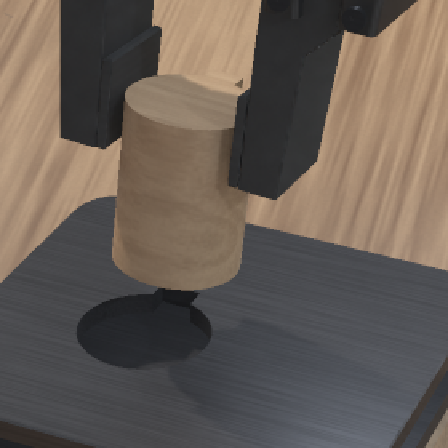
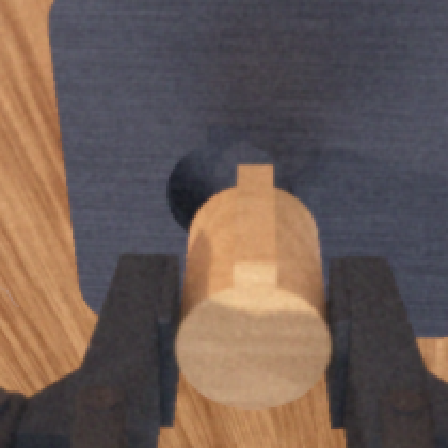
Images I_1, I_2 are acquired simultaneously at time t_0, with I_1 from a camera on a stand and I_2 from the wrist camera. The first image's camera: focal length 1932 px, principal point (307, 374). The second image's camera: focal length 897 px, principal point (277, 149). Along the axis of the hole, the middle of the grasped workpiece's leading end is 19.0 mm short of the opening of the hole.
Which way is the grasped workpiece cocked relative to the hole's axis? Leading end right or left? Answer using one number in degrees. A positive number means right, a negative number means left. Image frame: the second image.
-3
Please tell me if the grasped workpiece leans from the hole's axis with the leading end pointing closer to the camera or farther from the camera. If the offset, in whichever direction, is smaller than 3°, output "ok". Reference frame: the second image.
farther
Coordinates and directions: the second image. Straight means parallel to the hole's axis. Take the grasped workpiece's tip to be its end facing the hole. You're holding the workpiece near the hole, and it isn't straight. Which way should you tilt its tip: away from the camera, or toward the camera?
toward
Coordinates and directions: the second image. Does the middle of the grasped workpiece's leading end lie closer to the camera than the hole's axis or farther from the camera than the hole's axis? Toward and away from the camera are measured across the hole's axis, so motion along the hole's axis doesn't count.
closer
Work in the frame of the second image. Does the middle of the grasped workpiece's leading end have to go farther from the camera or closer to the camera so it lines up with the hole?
farther
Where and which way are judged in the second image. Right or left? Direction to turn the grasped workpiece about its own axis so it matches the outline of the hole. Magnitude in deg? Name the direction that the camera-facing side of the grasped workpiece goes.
0°
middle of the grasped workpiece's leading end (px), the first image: (176, 258)
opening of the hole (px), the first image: (144, 330)
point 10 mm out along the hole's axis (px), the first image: (143, 291)
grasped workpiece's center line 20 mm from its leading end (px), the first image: (184, 173)
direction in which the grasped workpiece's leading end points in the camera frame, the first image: [-0.12, 0.85, 0.51]
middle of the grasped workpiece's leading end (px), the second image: (253, 241)
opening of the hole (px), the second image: (229, 197)
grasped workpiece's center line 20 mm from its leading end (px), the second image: (253, 296)
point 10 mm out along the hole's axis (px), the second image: (226, 222)
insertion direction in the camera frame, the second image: [0.04, -0.52, 0.86]
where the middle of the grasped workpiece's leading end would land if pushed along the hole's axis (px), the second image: (258, 190)
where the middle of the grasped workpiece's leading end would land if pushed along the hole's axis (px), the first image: (176, 333)
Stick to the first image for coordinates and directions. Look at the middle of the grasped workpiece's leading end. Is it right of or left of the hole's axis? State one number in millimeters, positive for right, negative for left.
7
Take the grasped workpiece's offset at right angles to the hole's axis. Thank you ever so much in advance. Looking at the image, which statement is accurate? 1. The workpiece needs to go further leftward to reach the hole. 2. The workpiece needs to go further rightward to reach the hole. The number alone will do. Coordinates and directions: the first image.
1
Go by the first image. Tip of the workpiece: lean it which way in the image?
Right
